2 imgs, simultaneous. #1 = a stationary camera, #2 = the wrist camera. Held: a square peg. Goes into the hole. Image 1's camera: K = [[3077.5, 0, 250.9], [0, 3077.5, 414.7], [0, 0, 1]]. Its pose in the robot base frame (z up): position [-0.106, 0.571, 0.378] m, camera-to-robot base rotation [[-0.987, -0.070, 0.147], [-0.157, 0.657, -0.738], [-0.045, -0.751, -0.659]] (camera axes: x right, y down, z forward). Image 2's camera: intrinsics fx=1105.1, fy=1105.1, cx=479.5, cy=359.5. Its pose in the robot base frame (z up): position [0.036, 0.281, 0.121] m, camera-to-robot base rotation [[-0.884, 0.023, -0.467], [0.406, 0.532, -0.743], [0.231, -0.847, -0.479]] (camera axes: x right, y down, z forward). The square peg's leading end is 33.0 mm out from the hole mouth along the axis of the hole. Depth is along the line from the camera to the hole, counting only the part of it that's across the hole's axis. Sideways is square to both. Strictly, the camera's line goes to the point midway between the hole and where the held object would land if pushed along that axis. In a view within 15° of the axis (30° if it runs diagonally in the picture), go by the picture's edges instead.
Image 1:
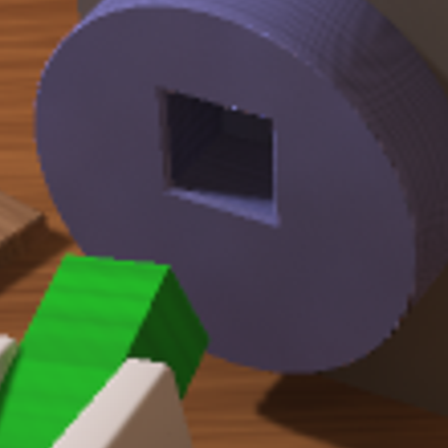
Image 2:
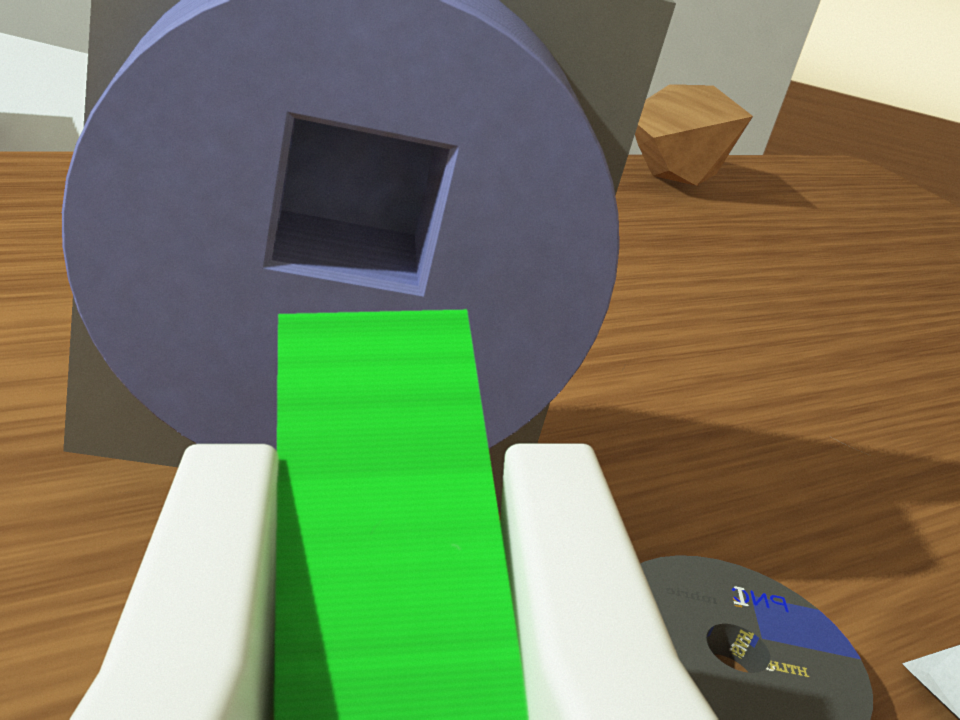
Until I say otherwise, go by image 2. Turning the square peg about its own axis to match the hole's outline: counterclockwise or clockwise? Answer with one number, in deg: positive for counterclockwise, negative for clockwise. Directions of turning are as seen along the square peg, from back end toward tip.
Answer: -10
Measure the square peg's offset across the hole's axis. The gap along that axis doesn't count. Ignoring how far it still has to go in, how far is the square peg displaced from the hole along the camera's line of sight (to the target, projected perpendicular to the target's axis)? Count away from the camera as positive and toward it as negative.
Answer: +6.2 mm
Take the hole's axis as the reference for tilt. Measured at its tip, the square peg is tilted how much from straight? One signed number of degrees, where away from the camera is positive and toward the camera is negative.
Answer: -17°
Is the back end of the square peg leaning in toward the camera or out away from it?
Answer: away
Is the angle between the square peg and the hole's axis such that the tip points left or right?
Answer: Left
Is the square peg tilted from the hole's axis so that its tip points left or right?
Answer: Left
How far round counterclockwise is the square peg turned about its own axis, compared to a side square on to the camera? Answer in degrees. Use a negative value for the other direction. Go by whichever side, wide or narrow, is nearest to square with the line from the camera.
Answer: -3
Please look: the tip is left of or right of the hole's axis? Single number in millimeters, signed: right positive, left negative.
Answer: 2.2
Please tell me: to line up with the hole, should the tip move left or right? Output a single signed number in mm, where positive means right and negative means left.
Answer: -2.2
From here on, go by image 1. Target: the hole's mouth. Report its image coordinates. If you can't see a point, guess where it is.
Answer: x=218, y=157
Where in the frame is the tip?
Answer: x=138, y=297
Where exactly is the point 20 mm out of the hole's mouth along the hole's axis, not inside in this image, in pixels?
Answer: x=159, y=221
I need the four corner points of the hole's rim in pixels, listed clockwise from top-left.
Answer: x=162, y=92, x=268, y=123, x=273, y=221, x=169, y=189
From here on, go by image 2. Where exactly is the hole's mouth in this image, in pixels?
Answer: x=358, y=208
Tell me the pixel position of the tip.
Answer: x=372, y=374
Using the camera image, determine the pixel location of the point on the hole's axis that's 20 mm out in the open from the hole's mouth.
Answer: x=356, y=273
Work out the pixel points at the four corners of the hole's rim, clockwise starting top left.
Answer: x=293, y=120, x=450, y=151, x=418, y=289, x=270, y=263
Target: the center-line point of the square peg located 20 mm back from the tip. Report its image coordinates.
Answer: x=382, y=522
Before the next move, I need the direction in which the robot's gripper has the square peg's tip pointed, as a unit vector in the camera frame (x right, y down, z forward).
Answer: [-0.12, -0.73, 0.67]
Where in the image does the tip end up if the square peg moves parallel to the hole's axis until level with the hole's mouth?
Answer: x=374, y=251
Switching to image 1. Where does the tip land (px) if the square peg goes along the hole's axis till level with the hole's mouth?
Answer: x=235, y=188
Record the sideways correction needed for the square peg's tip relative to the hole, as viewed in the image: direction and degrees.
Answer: Right, 14°
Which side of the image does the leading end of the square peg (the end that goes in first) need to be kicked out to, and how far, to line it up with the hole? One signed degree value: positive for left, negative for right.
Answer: -14°
